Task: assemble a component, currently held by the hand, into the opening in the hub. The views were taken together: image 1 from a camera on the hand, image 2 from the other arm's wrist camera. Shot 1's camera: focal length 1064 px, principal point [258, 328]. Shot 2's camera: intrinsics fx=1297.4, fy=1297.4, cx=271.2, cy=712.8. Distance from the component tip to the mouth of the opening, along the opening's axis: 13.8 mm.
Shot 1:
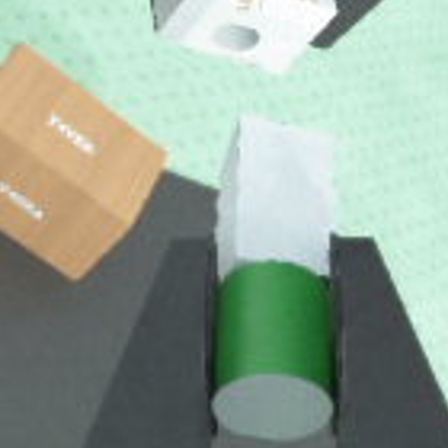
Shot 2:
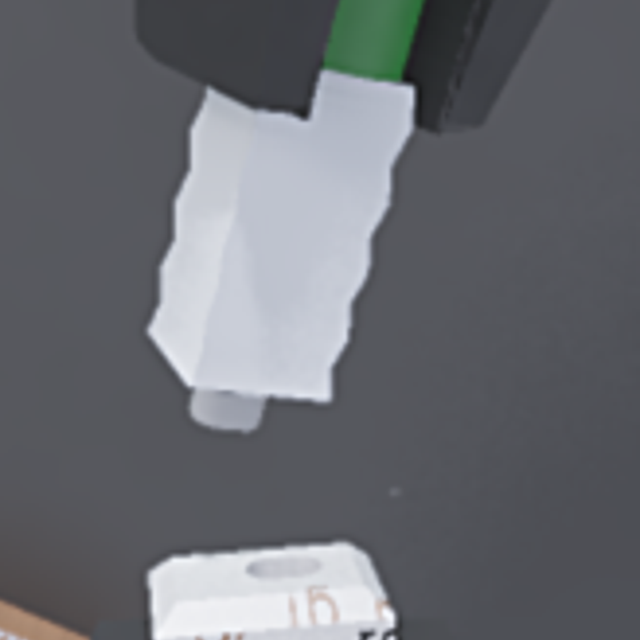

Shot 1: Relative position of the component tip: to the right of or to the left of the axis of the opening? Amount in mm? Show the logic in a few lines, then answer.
Tip at [274, 132], opening at [236, 37]
Gap along the axis ≈ 13.8 mm
Pushed straight in, it lands at [258, 52]
Its miss has a component of 18.6 px to the right
Scale that way ≈ 7.26 px/mm
Offset = 18.6 / 7.26 = 2.6 mm
Answer: 2.6 mm right
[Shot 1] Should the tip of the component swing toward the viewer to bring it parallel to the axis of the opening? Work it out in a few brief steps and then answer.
If it were straight, the component would be seen about 55° from end-on
It's seen about 40° from end-on
Its back end leans 55 - 40 = 15° toward the viewer, so its tip points away from the viewer
Answer: Yes
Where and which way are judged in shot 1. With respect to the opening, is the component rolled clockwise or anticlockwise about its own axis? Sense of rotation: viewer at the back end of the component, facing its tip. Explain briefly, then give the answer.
Across its tip, its midline runs from [252, 127] to [296, 137]
Matched to the opening, that would run from [255, 122] to [293, 142]
So it's rolled about 17° anticlockwise
Answer: Anticlockwise
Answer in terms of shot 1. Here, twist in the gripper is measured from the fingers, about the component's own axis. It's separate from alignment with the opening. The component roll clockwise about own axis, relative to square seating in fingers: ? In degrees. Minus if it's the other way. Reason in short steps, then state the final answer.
Across its tip, its midline runs from [252, 127] to [296, 137]
Square in the fingers, that would run from [252, 132] to [297, 132]
So it's rolled about 17° clockwise
Answer: 17
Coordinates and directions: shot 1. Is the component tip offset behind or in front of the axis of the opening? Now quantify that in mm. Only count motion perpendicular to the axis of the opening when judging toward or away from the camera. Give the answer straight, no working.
3.9 mm behind
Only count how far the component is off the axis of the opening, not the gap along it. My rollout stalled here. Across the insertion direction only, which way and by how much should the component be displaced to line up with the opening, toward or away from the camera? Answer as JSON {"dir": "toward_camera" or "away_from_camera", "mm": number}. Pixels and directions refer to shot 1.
{"dir": "toward_camera", "mm": 3.9}
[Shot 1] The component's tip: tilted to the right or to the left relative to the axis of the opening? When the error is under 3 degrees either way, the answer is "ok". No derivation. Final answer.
Right
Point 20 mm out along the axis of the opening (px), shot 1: [260, 159]
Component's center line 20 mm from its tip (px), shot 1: [274, 238]
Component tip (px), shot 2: [223, 419]
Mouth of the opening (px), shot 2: [283, 567]
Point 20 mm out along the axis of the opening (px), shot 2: [274, 346]
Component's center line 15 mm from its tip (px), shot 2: [268, 247]
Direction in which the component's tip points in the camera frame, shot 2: [-0.26, 0.79, 0.55]
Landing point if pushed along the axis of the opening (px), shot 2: [233, 565]
